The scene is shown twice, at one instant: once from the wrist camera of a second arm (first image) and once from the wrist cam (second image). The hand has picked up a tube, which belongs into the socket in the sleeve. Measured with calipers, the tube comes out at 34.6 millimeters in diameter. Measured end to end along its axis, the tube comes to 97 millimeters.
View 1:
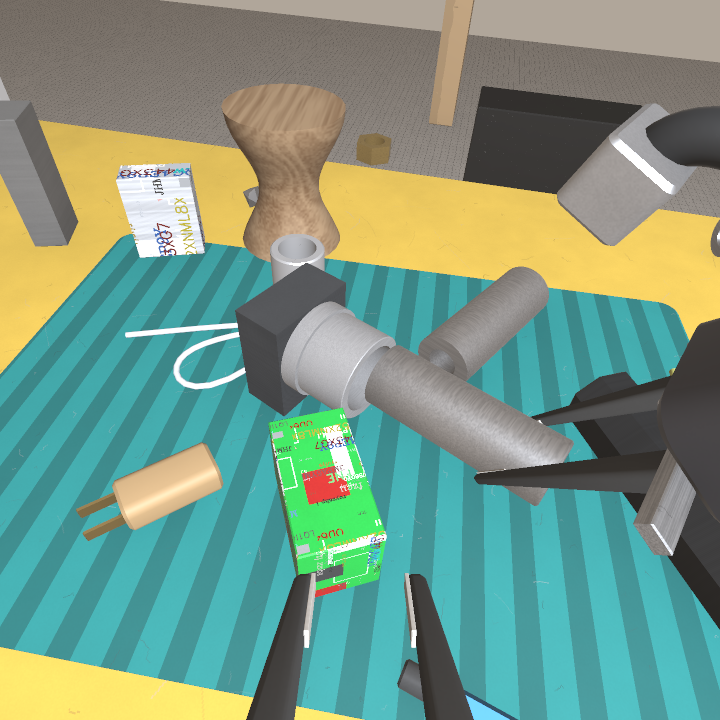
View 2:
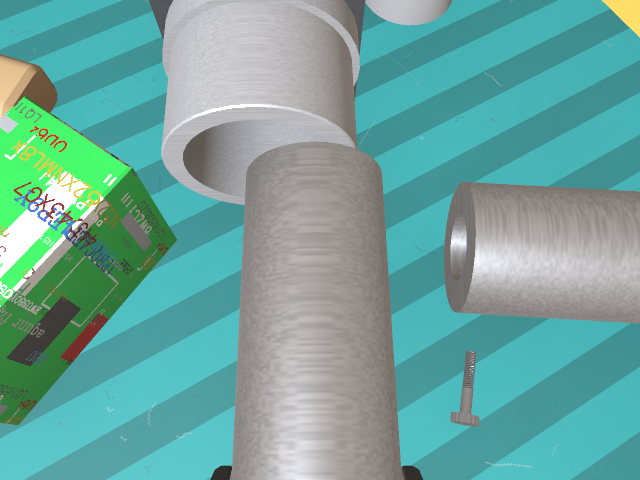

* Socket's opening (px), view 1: (370, 378)
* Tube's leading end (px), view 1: (384, 374)
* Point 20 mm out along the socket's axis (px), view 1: (402, 397)
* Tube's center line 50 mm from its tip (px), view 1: (466, 422)
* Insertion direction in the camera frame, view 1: [-0.79, -0.46, 0.39]
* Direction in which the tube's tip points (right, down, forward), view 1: [-0.78, -0.46, 0.41]
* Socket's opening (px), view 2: (261, 164)
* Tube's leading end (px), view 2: (314, 179)
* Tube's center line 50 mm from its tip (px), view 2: (315, 378)
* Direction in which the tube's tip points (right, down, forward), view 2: [-0.01, -0.92, 0.40]
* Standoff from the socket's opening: 0.5 mm
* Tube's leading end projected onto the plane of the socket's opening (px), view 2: (314, 177)
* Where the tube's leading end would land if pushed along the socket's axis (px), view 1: (383, 373)
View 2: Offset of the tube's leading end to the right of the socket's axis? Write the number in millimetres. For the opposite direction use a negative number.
13.1
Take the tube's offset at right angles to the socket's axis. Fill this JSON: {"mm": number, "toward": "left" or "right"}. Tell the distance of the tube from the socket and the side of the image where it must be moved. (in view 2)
{"mm": 13.1, "toward": "left"}
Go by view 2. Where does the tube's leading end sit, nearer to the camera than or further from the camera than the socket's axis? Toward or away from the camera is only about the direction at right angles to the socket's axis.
Further
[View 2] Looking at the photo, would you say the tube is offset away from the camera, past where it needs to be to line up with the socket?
Yes
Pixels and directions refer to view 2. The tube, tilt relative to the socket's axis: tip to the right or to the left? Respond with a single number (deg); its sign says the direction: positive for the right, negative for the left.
1
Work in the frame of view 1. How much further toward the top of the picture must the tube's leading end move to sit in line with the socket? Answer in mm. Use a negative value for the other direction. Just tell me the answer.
-5.7
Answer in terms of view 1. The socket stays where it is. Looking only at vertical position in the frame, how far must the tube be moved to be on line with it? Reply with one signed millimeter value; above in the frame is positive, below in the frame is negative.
-5.7 mm
